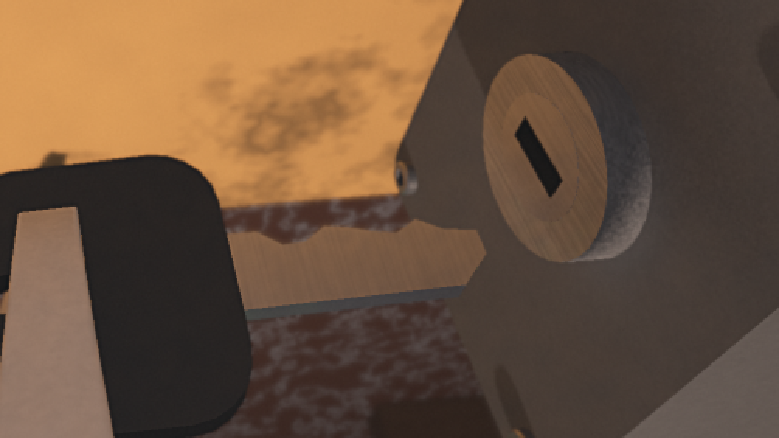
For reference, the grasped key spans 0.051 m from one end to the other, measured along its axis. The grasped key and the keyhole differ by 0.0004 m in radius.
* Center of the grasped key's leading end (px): [477, 248]
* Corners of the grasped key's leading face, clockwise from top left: [476, 230], [486, 253], [478, 266], [469, 243]
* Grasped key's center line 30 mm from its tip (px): [168, 283]
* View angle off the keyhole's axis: 59.5°
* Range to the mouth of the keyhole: 11.2 cm
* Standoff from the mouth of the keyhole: 13.3 mm
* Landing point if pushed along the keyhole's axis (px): [611, 237]
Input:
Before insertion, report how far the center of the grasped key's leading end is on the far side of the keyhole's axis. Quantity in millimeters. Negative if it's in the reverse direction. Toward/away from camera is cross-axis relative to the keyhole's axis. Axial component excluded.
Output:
-9.6
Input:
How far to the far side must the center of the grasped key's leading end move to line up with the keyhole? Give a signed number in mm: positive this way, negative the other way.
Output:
+9.6
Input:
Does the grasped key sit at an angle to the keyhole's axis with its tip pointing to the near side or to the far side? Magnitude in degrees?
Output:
Near side, 4.7°
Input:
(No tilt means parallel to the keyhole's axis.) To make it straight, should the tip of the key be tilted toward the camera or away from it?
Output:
The tip should be tilted 4.7° away from the camera.
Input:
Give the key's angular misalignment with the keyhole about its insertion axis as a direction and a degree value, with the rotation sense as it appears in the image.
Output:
clockwise 3.4 deg
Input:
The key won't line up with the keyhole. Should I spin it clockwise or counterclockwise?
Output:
Spin it 3.4° counterclockwise.
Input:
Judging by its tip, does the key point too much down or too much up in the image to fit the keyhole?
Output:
up
